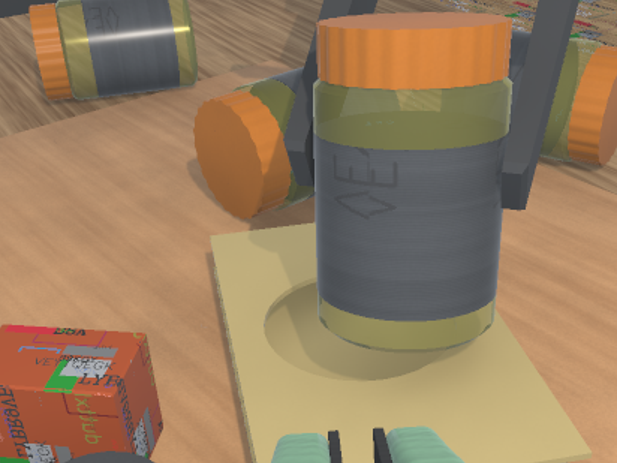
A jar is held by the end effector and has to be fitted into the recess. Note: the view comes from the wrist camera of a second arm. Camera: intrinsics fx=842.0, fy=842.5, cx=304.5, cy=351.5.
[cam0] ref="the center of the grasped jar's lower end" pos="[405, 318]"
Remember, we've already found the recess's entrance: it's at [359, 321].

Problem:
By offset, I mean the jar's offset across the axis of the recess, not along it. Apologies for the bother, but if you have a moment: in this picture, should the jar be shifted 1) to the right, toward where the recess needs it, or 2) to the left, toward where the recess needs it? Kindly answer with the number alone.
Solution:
2

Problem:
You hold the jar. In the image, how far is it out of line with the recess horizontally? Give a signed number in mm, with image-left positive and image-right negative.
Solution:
-13 mm

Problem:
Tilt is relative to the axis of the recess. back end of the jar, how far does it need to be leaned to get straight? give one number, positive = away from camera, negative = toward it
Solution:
-11°

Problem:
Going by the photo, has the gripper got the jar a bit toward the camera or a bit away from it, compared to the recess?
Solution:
A bit toward the camera, 9 mm.

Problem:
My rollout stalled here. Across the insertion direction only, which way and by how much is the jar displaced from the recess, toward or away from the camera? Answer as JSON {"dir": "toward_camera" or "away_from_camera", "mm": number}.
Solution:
{"dir": "toward_camera", "mm": 9}
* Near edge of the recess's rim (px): [355, 381]
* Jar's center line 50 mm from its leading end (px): [410, 129]
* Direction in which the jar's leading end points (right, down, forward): [0.03, 0.90, 0.44]
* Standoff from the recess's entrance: 7 mm
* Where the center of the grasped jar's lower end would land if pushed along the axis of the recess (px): [404, 340]
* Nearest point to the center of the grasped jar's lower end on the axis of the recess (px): [359, 299]
